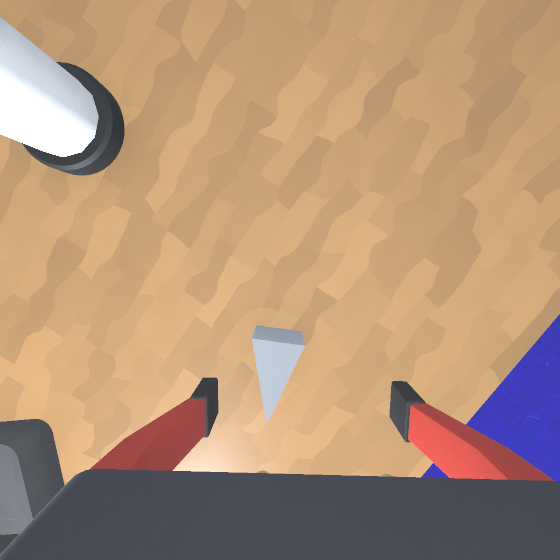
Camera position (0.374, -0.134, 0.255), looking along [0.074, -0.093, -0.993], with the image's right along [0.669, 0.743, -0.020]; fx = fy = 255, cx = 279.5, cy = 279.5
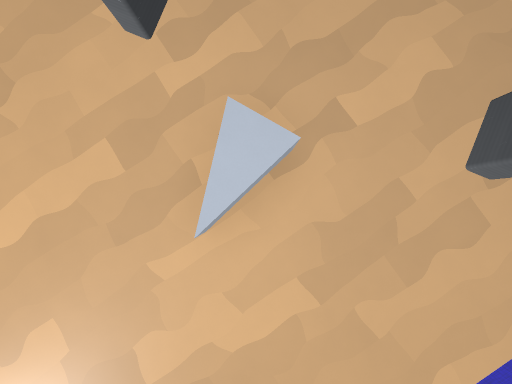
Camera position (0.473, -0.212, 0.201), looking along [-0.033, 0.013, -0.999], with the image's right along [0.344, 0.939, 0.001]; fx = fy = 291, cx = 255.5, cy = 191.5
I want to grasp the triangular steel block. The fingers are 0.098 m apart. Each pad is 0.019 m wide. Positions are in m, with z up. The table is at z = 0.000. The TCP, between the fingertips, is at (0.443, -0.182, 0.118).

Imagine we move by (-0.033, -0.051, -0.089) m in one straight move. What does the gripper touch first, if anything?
The triangular steel block

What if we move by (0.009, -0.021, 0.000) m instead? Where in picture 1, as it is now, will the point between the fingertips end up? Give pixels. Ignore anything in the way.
(286, 429)

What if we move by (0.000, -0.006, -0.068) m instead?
(292, 355)
